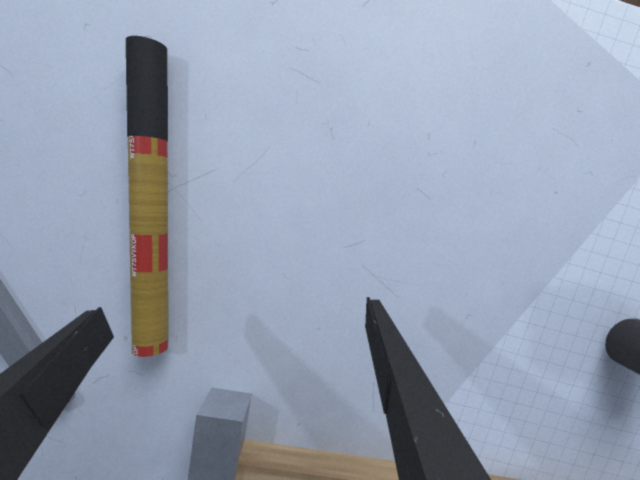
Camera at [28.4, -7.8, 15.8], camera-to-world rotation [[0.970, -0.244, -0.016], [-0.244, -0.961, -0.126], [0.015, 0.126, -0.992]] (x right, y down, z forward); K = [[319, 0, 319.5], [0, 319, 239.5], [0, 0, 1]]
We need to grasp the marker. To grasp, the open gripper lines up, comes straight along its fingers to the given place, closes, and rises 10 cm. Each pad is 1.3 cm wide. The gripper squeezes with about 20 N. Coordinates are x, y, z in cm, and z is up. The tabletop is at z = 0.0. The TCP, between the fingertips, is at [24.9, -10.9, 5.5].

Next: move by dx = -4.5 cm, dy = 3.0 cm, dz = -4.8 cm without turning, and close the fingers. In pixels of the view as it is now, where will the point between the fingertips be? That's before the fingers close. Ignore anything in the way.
[153, 244]

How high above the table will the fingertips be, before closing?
0.7 cm

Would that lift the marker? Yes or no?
Yes

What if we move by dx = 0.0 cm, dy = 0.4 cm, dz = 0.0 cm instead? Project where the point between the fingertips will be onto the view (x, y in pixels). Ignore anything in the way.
[234, 305]

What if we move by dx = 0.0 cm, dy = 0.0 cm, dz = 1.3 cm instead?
[226, 334]

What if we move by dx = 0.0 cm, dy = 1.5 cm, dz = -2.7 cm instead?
[243, 258]

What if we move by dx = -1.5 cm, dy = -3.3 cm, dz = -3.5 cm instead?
[244, 363]

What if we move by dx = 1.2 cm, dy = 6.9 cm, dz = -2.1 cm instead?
[230, 116]

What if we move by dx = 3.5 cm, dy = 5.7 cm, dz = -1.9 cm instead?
[298, 130]
